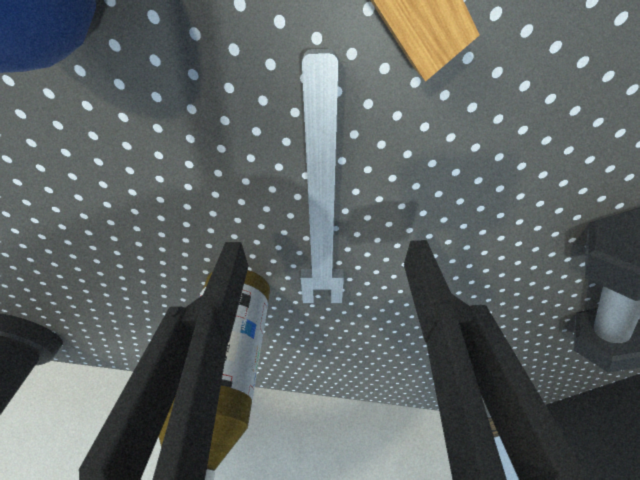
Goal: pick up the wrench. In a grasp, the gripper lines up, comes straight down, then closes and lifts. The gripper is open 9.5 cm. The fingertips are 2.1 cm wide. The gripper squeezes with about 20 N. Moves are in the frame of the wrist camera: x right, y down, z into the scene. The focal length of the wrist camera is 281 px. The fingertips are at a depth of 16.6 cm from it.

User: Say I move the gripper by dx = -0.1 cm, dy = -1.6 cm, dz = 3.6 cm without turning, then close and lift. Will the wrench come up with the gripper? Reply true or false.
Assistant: true

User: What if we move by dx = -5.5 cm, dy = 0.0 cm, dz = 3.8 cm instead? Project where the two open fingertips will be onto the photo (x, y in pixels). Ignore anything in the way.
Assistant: (184, 252) and (314, 250)

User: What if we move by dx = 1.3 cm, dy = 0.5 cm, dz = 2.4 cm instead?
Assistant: (274, 259) and (415, 258)

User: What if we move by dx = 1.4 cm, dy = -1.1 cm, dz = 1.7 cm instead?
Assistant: (273, 236) and (419, 235)

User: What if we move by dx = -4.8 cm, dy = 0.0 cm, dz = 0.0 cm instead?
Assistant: (164, 254) and (325, 253)

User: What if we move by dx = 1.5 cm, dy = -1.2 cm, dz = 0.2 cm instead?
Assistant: (270, 233) and (430, 232)

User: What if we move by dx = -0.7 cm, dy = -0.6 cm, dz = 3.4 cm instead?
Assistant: (248, 244) and (382, 242)

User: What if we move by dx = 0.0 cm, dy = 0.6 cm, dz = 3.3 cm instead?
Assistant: (257, 260) and (392, 259)
